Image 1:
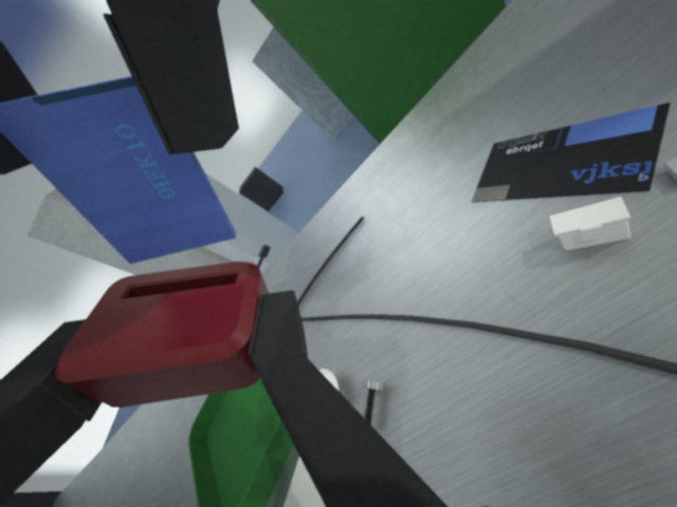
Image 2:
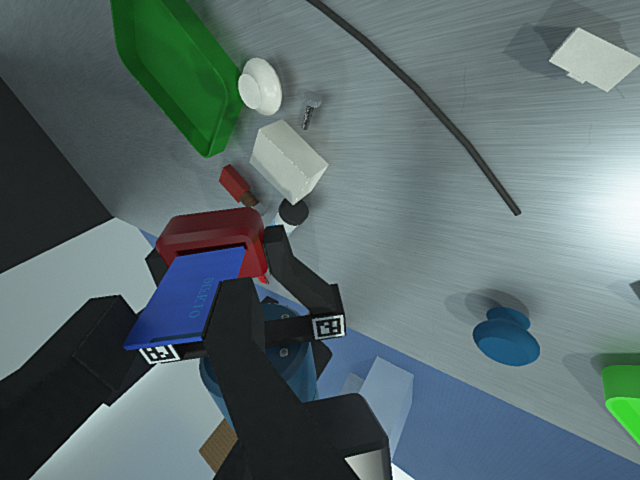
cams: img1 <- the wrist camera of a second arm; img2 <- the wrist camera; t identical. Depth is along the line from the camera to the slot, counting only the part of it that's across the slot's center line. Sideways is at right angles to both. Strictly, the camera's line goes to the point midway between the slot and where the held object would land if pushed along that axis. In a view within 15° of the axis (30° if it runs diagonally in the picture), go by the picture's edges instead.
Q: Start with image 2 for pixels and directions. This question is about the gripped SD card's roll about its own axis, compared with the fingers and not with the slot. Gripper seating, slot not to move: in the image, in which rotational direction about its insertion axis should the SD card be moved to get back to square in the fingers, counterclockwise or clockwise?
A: Clockwise
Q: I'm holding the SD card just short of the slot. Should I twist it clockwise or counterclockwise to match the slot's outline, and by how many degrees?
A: Clockwise, 5 degrees.
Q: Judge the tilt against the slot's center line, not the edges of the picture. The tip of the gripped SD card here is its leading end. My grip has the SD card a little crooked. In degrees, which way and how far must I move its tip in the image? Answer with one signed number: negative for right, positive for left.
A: 3°
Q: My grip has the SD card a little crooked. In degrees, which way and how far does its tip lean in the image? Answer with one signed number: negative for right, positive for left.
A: -3°
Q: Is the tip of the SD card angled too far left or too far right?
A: Too far right
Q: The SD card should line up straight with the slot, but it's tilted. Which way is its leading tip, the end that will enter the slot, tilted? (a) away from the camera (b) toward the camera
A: b
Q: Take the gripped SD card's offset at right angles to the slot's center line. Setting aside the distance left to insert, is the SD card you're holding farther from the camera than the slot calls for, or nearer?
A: Nearer
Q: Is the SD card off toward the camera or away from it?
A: toward
